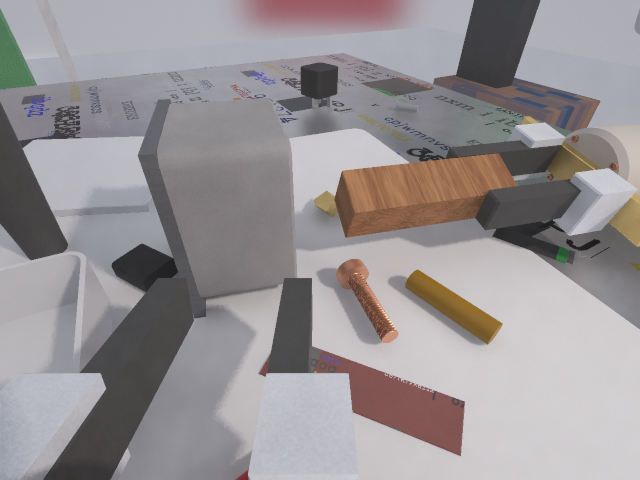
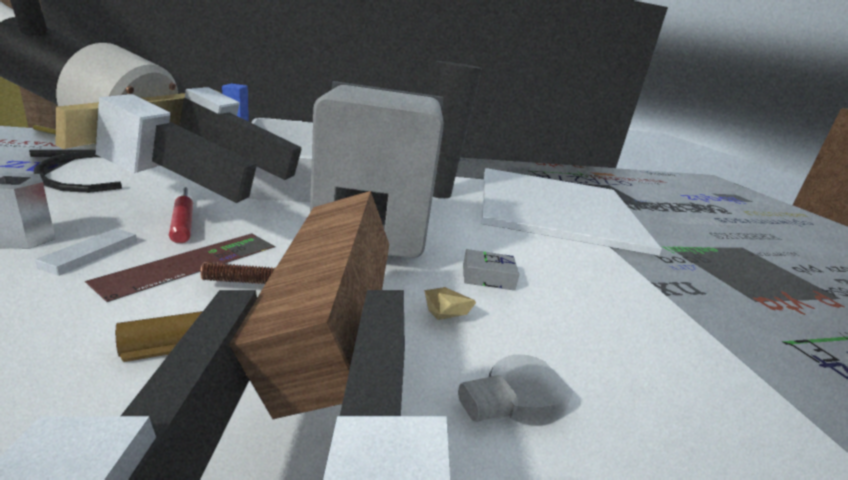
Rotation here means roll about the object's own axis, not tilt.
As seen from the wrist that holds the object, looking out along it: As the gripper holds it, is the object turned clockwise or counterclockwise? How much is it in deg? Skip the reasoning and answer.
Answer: 16.2 degrees counterclockwise
